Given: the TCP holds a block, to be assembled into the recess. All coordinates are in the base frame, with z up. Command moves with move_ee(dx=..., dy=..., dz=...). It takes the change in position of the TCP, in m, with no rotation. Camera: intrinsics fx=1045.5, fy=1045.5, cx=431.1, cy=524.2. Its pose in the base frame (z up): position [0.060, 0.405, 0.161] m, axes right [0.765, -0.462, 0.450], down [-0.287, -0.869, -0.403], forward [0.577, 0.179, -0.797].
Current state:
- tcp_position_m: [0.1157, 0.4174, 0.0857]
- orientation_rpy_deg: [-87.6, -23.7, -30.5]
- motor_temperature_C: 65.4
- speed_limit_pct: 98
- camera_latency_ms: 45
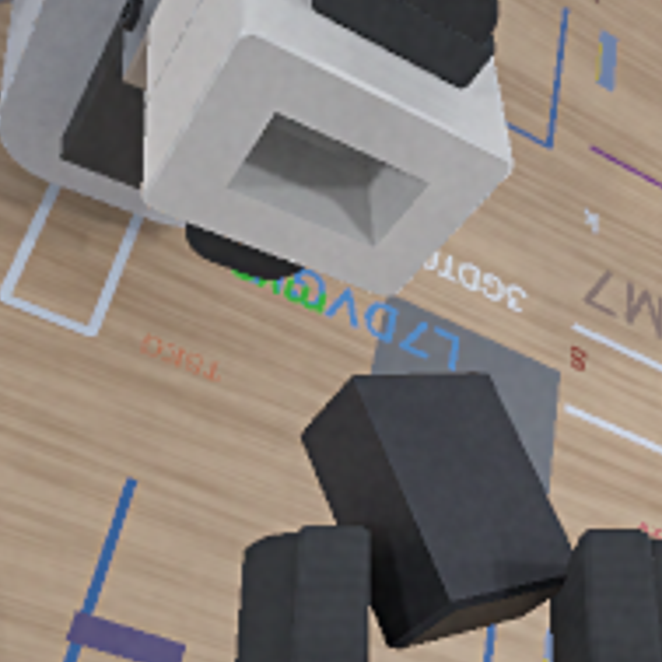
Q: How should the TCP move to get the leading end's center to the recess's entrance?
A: move_ee(dx=0.0060, dy=0.0244, dz=-0.0005)
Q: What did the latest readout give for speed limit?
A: 98%
